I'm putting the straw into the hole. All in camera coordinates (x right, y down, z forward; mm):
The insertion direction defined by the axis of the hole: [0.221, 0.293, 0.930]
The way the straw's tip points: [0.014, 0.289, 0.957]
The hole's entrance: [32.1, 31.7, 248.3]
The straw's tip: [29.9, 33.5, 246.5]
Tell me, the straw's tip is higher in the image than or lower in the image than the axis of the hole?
Lower
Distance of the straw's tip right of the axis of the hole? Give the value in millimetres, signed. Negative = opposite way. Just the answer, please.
-1.9
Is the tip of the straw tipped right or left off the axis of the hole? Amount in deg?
Left, 12°
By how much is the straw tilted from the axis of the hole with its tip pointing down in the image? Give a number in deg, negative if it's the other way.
-1
